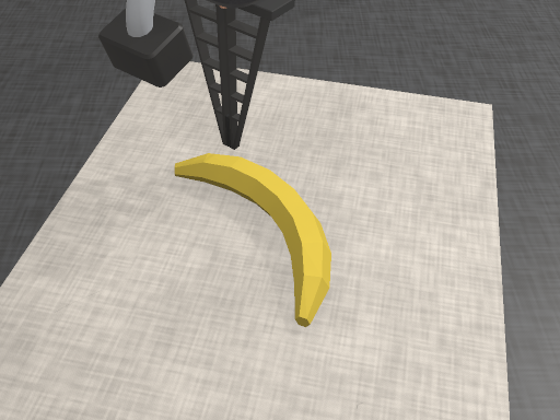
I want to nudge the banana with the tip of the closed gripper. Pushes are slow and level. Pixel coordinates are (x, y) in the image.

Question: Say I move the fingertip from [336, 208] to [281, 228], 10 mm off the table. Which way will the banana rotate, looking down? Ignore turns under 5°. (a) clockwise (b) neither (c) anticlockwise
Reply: a
